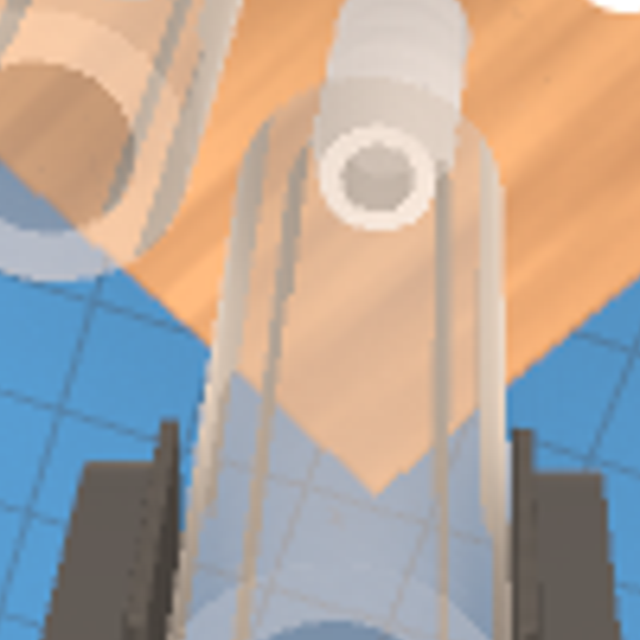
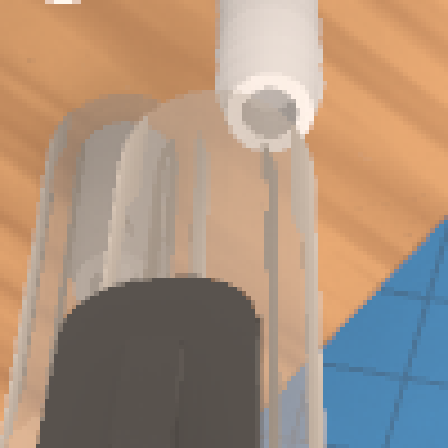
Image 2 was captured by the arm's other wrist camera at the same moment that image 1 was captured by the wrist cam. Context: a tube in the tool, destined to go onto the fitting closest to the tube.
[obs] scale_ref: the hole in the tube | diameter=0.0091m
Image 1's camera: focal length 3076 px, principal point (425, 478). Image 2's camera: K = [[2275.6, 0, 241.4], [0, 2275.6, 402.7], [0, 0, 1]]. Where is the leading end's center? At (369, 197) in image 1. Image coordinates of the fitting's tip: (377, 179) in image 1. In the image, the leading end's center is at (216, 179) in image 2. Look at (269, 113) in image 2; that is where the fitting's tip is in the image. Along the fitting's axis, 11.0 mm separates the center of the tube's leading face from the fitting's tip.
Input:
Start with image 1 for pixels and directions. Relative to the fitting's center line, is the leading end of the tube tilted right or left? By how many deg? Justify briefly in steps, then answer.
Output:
Leading end at (369, 197)
30 mm back along its center line: (351, 472)
If it were straight, that would be at (319, 473)
The difference has a component of 30.7 px right
At about 21.51 px/mm, that's 30.7 / 21.51 = 1.4 mm
Its rear end leans asin(1.4 / 30) = 3° that way, so its leading end points left
Final answer: Left, 3°

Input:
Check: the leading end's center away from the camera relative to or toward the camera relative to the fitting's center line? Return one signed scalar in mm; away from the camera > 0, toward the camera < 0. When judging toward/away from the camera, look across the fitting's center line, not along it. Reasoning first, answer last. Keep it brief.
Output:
Image 1: leading end at (369, 197), fitting at (377, 179)
Image 2: leading end at (216, 179), fitting at (269, 113)
Let g be the gap along the axis, d the offset away from image 1's camera, and s the offset to the right in image 1
s ≈ -0.3 mm
In image 1 it looks 1.1 mm out along the axis: 0.43 g + 0.9 d = 1.1
In image 2 it looks -4.0 mm across the axis (right is positive): 1.0 d + 0.07 s = -4.0
Solving: g = 10.9 mm, d = -4.0 mm
Final answer: -4.0

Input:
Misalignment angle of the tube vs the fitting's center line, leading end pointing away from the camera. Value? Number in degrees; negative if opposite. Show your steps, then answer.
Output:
Leading end at (369, 197)
30 mm back along its center line: (351, 472)
If it were straight, that would be at (319, 473)
The difference has a component of 6.3 px toward the camera
At about 18.46 px/mm, that's 6.3 / 18.46 = 0.3 mm
Its rear end leans asin(0.3 / 30) = 1° that way, so its leading end points away from the camera
Final answer: 1
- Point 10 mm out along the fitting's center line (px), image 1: (364, 255)
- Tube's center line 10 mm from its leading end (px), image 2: (213, 239)
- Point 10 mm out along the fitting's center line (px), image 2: (270, 172)
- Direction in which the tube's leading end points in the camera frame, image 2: [0.01, -0.50, 0.86]
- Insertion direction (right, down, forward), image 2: [0.00, -0.55, 0.84]
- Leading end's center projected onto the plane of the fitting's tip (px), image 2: (218, 114)
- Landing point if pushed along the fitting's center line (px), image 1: (383, 116)
